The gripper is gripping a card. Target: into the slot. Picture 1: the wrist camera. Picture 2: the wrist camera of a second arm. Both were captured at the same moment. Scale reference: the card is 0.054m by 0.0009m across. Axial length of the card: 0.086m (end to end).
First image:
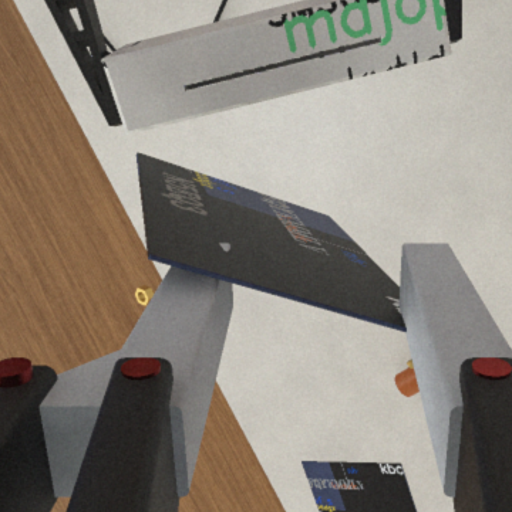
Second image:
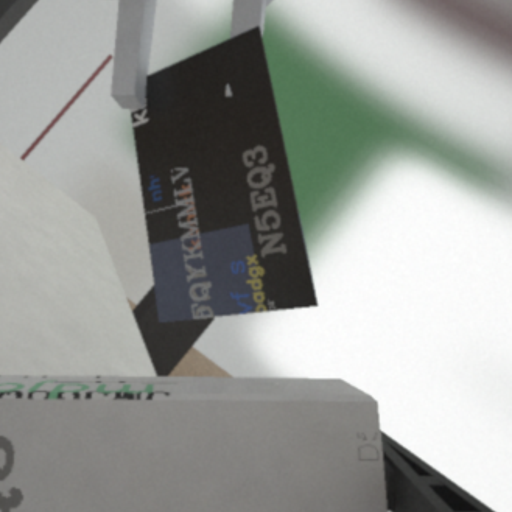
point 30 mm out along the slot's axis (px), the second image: (166, 257)

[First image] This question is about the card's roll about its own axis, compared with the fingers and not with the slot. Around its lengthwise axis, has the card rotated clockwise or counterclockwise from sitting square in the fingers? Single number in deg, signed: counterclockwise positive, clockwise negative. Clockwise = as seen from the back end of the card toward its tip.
-22
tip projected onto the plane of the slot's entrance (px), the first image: (237, 173)
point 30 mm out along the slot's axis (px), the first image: (288, 78)
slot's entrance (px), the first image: (283, 63)
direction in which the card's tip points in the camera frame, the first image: [-0.24, -0.34, 0.91]

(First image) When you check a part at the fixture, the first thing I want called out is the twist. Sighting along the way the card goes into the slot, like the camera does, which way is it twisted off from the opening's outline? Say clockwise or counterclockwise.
clockwise

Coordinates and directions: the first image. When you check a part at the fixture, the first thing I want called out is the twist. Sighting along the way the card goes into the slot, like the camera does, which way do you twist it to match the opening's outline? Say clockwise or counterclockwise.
counterclockwise
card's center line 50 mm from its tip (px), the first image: (271, 240)

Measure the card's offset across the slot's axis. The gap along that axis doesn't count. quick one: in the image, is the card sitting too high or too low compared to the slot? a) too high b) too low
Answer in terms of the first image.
b

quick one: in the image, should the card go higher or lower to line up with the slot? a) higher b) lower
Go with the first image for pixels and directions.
a

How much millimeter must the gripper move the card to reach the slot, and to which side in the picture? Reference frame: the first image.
13.5 mm to the right

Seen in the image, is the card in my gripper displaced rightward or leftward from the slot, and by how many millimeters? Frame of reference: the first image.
Leftward, 13.5 mm
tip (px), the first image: (236, 186)

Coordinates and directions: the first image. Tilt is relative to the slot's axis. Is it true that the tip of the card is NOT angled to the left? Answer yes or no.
no

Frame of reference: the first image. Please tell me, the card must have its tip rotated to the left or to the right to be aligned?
To the right.
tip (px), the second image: (231, 315)
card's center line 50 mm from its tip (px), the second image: (204, 157)
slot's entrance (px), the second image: (165, 382)
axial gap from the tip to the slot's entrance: 14.1 mm

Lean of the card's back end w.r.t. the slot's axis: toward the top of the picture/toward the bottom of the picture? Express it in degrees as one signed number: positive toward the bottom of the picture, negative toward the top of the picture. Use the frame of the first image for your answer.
-2

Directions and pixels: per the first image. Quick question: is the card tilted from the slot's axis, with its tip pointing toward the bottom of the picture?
yes
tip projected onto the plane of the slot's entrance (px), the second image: (232, 364)
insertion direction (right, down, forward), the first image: [-0.09, -0.39, 0.92]

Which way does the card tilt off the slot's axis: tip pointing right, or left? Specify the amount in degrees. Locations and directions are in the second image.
right, 9 degrees

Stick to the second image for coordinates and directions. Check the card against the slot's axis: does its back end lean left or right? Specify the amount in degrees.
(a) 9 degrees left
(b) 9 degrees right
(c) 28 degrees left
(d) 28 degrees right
a
